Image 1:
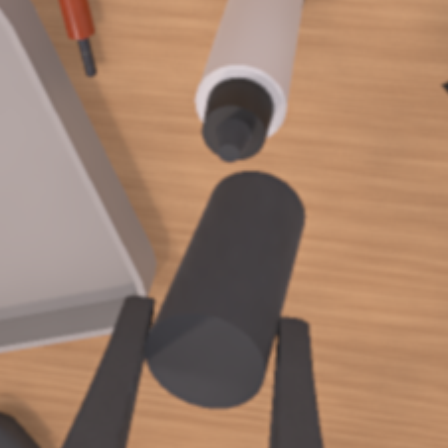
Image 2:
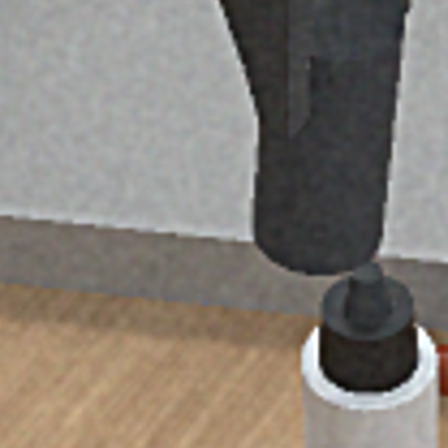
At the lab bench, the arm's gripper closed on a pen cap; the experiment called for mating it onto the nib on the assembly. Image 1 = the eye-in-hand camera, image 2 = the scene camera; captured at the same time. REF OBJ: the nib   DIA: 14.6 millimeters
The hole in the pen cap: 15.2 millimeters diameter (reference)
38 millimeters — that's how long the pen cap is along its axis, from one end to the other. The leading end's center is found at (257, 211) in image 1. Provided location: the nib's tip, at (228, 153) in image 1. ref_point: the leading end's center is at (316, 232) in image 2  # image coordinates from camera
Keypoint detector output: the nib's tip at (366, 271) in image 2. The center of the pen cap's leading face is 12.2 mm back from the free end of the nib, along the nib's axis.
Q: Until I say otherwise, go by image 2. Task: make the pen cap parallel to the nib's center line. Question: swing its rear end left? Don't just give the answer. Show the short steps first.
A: Leading end at (316, 232)
30 mm back along its center line: (332, 65)
If it were straight, that would be at (311, 73)
The difference has a component of 20.8 px right
At about 7.53 px/mm, that's 20.8 / 7.53 = 2.8 mm
Its rear end leans asin(2.8 / 30) = 5° that way, so its leading end points left
Answer: yes
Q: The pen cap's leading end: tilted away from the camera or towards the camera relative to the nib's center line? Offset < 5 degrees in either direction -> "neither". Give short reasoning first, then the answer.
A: If it were straight, the pen cap would be seen about 45° from end-on
It's seen about 48° from end-on
Its rear end leans 48 - 45 = 3° away from the camera, so its leading end points towards the camera
Answer: neither
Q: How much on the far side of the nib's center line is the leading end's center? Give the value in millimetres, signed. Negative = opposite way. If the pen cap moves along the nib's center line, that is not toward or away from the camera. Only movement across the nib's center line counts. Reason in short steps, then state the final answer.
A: Image 2: leading end at (316, 232), nib at (366, 271)
Image 1: leading end at (257, 211), nib at (228, 153)
Let g be the gap along the axis, d the offset away from image 2's camera, and s the offset to the right in image 2
s ≈ -6.8 mm
In image 2 it looks 5.5 mm out along the axis: 0.7 g + 0.72 d + 0.01 s = 5.5
In image 1 it looks 7.6 mm across the axis (right is positive): -0.75 d - 0.66 s = 7.6
Solving: g = 12.2 mm, d = -4.1 mm
Answer: -4.1
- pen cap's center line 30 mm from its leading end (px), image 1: (218, 323)
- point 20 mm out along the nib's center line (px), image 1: (212, 218)
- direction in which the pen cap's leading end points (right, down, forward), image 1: [0.21, -0.43, 0.88]
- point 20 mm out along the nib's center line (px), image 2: (364, 169)
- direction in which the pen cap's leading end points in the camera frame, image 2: [-0.06, 0.76, 0.65]
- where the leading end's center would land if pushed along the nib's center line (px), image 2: (318, 293)
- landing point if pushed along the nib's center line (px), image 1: (264, 172)
